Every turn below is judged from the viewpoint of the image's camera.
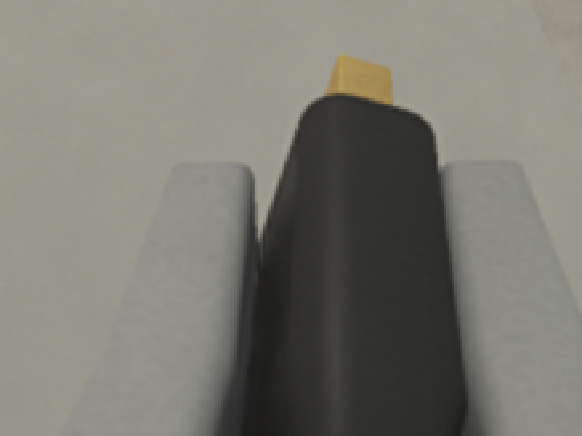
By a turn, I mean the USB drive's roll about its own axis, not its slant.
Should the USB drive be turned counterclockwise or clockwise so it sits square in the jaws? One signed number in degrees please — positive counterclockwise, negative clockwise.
18
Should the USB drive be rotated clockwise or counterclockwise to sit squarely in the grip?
counterclockwise
